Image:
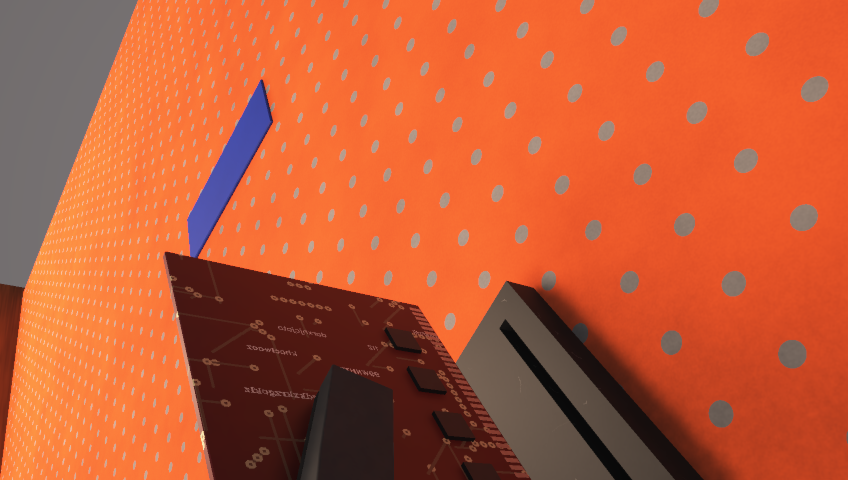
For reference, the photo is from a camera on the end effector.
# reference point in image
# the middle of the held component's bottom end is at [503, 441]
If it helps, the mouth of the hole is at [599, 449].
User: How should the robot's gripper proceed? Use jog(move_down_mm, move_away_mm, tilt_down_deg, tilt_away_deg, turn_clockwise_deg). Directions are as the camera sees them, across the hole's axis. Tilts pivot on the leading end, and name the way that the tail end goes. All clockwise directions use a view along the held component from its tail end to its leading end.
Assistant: jog(-0.4, 0.5, 0, 0, 0)
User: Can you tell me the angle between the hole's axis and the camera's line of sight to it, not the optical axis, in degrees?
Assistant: 40
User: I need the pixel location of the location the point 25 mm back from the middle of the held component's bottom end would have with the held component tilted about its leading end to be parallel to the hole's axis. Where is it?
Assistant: [408, 432]
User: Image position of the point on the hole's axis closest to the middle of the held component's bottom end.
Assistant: [502, 439]
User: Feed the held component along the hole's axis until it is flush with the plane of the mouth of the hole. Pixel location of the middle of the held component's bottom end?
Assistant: [601, 450]
